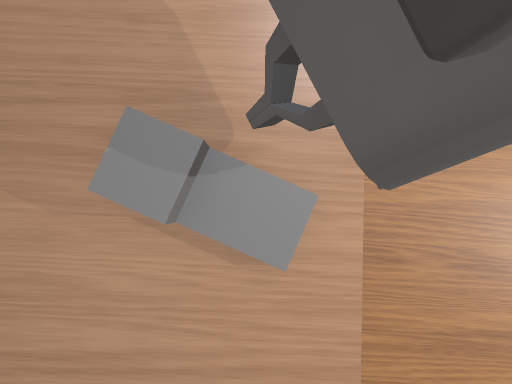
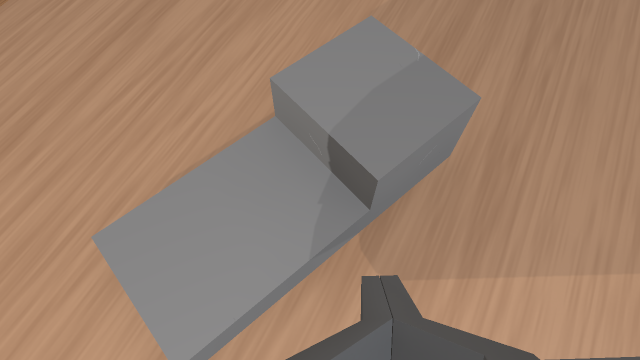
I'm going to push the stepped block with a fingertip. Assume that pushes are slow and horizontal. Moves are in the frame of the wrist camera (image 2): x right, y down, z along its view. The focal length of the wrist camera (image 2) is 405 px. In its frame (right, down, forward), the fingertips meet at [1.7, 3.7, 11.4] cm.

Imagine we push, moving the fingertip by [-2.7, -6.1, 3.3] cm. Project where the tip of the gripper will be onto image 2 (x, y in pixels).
[292, 114]

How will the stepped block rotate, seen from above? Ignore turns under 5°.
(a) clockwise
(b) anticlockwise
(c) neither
c

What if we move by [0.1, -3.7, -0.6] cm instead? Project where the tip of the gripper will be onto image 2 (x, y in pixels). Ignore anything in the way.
[385, 180]
